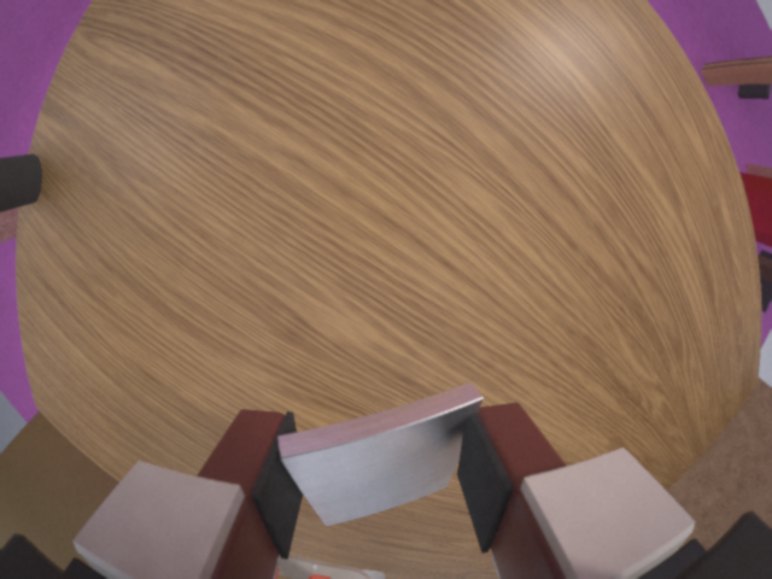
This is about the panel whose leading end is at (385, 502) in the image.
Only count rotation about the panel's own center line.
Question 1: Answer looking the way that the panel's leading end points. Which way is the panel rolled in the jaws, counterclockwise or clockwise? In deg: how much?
18 degrees counterclockwise
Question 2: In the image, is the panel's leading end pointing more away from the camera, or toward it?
away
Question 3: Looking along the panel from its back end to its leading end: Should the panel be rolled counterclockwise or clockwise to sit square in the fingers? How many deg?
18 degrees clockwise
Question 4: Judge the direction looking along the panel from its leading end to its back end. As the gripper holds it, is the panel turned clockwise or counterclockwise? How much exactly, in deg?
18 degrees clockwise
